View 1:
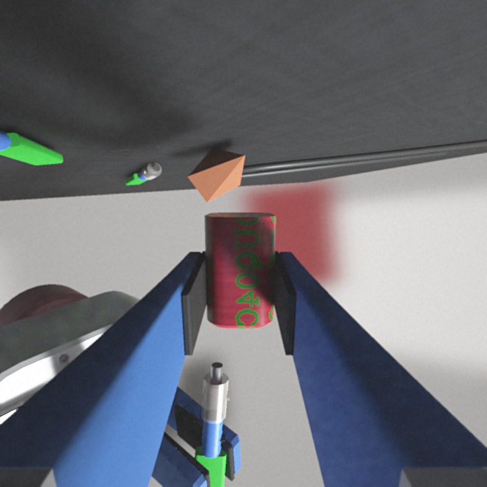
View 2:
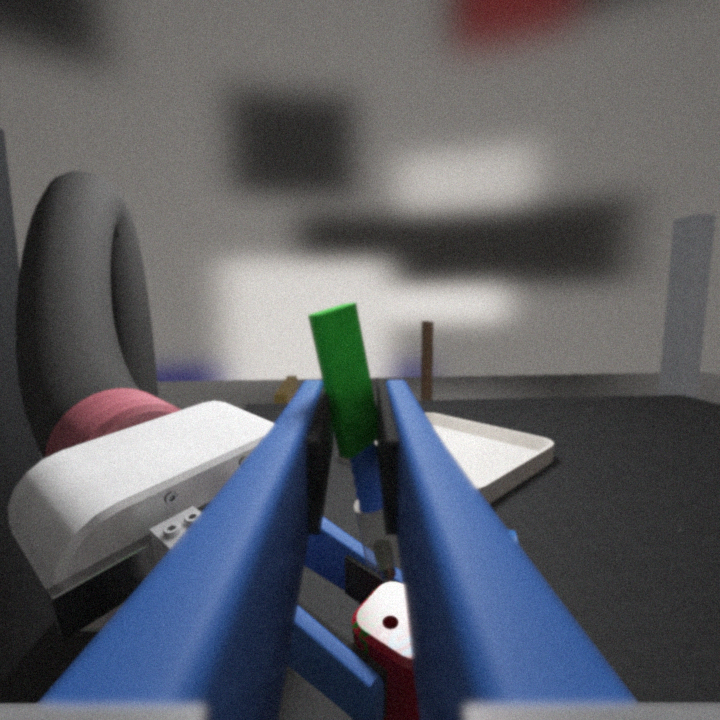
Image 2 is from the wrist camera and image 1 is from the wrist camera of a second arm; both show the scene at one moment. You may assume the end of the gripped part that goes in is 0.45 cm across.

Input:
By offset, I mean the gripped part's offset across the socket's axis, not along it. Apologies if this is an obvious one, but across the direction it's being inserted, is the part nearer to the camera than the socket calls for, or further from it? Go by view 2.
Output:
nearer

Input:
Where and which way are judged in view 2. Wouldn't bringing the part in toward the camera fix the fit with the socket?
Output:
No

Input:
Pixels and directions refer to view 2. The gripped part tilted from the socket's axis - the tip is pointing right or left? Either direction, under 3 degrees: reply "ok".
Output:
right

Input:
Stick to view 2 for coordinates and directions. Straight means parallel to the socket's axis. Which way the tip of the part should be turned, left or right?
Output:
It should be turned to the left.

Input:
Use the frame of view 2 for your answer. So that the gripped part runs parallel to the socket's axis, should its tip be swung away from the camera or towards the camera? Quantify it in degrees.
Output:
towards, 1 degree
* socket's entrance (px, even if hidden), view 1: (230, 314)
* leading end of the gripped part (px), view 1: (217, 365)
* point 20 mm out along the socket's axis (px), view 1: (231, 366)
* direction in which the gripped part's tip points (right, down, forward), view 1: [0.08, -0.99, -0.08]
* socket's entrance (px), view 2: (390, 622)
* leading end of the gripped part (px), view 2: (387, 573)
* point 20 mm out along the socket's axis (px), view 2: (386, 561)
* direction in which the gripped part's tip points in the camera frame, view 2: [0.19, 0.95, 0.24]
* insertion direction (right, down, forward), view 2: [0.07, 0.97, 0.23]
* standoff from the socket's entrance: 2.22 cm
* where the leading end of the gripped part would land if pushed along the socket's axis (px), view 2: (392, 645)
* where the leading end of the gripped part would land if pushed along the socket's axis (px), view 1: (216, 309)

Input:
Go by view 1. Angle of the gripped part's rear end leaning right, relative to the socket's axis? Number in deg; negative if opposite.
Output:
-5

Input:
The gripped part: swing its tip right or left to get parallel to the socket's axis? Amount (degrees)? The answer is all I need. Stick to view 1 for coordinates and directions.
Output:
left, 5 degrees
